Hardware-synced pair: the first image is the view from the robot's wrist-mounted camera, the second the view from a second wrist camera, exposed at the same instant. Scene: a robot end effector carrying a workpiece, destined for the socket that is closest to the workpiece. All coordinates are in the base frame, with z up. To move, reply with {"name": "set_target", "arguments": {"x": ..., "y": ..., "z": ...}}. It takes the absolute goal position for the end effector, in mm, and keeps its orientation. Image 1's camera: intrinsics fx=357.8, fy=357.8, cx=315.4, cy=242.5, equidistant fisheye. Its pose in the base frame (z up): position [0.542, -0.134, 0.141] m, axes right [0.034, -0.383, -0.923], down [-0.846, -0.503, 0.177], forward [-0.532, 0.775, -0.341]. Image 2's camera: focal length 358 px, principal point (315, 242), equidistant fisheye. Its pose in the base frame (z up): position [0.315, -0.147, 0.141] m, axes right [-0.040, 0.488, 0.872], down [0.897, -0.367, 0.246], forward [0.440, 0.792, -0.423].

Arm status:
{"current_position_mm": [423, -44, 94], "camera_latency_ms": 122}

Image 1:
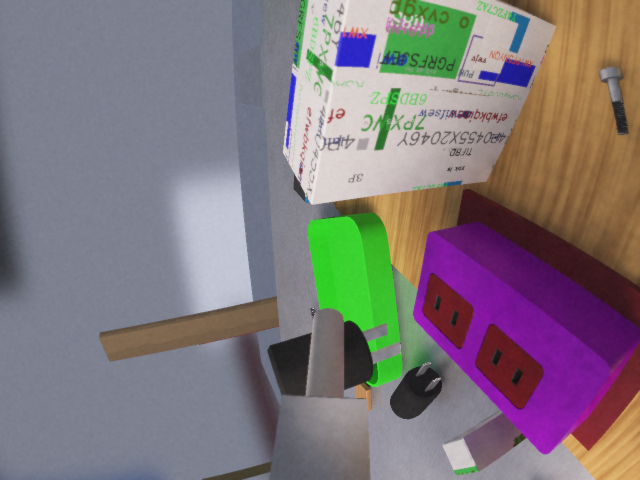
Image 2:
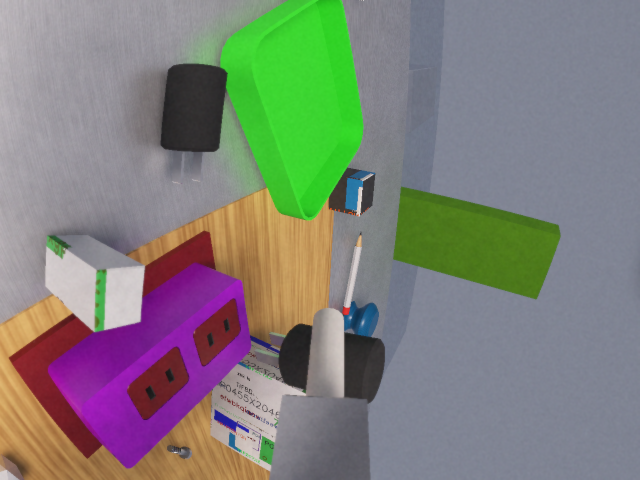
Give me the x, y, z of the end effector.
[423, -44, 94]
